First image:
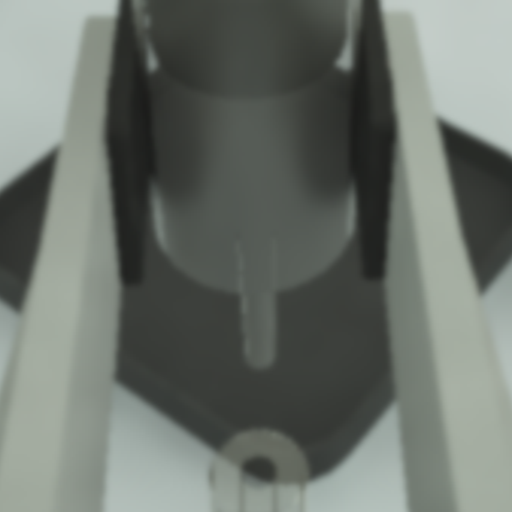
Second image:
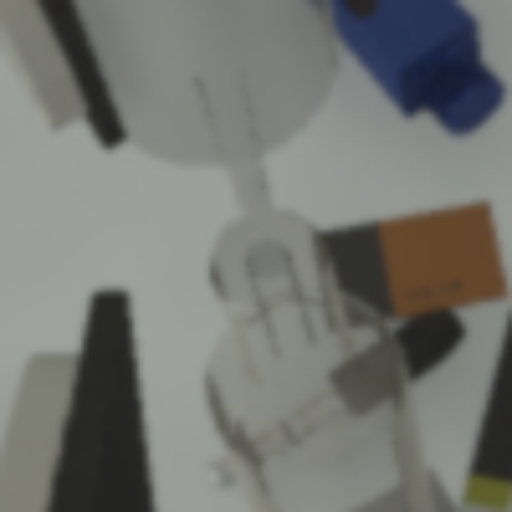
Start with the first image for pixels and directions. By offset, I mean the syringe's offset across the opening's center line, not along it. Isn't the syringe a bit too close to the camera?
No
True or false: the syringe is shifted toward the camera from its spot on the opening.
False
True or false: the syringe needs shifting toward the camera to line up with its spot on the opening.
True
